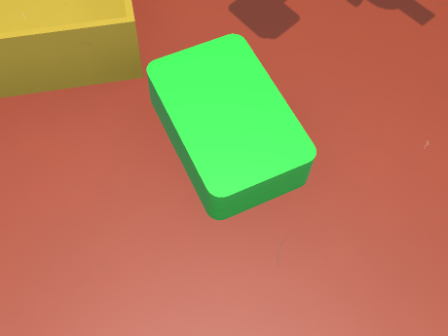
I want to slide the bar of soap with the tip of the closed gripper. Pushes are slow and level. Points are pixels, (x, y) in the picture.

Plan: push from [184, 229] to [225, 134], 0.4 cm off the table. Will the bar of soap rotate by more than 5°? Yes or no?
Yes
